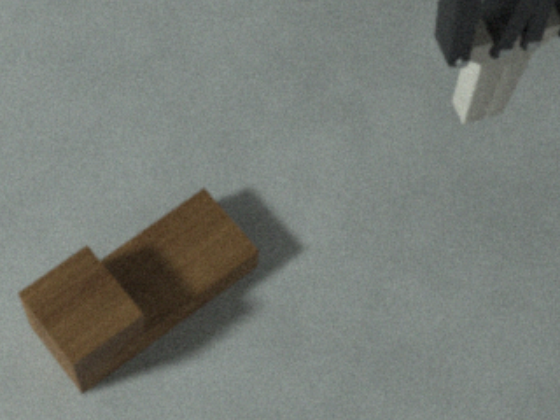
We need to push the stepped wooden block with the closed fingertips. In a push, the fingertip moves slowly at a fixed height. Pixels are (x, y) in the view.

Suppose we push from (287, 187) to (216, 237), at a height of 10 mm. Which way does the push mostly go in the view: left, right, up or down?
left

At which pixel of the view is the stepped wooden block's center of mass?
(125, 296)

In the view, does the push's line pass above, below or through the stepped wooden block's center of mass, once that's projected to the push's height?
Through it

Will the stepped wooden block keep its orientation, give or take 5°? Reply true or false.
true
